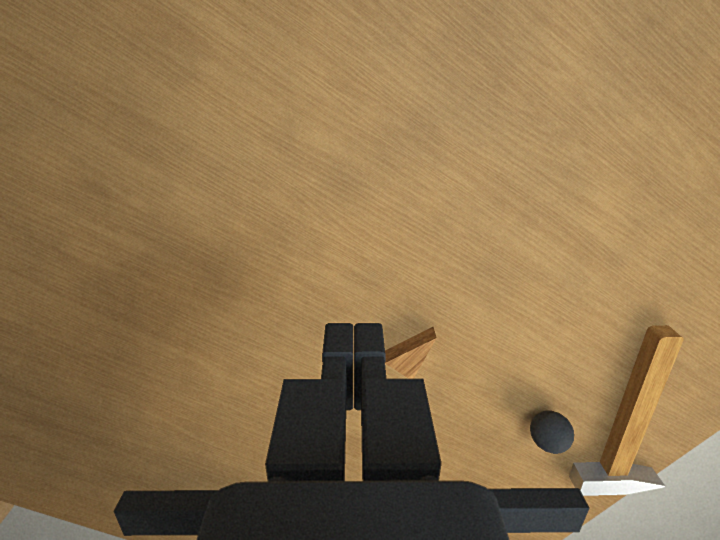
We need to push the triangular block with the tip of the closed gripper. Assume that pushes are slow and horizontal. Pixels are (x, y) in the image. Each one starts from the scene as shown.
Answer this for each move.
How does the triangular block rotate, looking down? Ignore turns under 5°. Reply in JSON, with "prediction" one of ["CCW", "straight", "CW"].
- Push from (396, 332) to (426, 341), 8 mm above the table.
{"prediction": "CW"}
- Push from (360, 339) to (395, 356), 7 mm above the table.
{"prediction": "CCW"}
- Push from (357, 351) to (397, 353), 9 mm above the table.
{"prediction": "CCW"}
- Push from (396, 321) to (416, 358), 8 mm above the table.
{"prediction": "CW"}
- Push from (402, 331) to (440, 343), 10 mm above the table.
{"prediction": "CW"}
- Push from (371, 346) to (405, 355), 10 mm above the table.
{"prediction": "CCW"}
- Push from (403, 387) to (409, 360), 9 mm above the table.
{"prediction": "CCW"}
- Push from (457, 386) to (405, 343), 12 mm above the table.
{"prediction": "CCW"}
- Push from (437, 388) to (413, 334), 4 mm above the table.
{"prediction": "CCW"}
